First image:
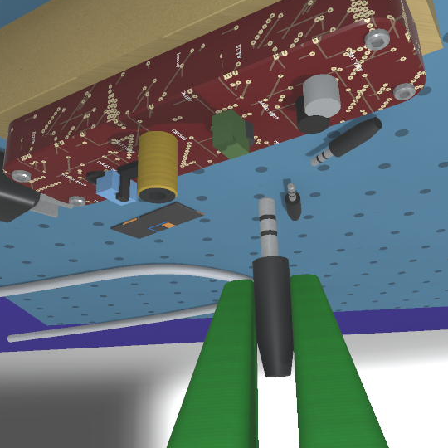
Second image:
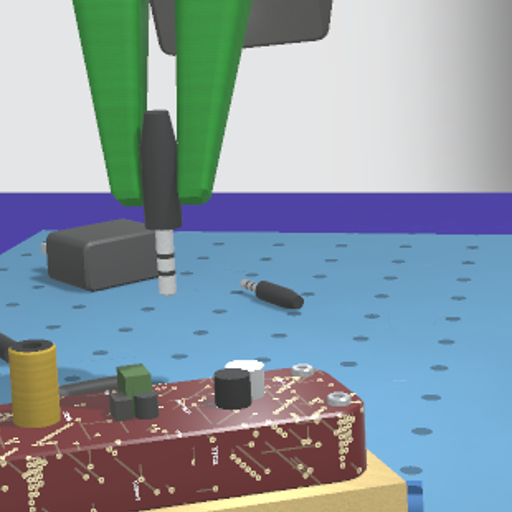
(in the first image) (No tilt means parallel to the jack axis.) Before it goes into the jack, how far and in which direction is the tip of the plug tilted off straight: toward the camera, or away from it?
2° toward the camera

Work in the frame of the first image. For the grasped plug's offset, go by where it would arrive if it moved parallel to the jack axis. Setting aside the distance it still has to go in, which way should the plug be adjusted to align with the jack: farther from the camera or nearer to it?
Farther

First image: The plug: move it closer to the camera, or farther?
Farther

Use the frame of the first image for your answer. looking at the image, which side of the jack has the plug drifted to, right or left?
right

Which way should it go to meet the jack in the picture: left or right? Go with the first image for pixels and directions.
Left
